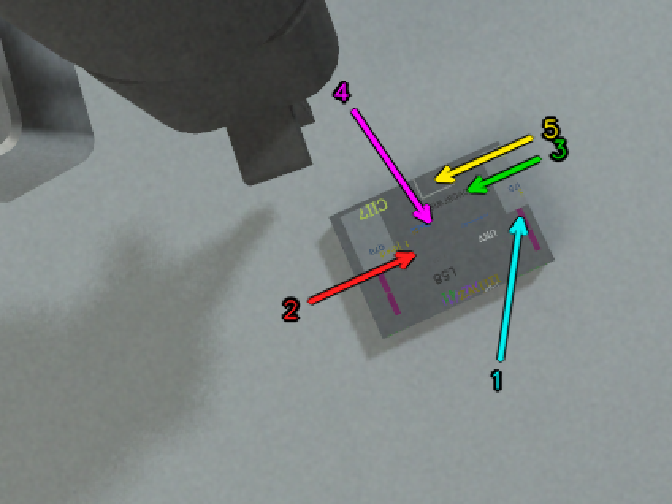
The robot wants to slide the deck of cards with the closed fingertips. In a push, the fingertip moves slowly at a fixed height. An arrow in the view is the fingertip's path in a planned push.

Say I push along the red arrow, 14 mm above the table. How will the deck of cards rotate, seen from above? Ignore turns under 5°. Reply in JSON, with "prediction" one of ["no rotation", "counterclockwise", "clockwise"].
{"prediction": "no rotation"}

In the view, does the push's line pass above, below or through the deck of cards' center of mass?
Through it

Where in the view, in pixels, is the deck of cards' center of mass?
[441, 240]

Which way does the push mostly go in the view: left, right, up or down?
right
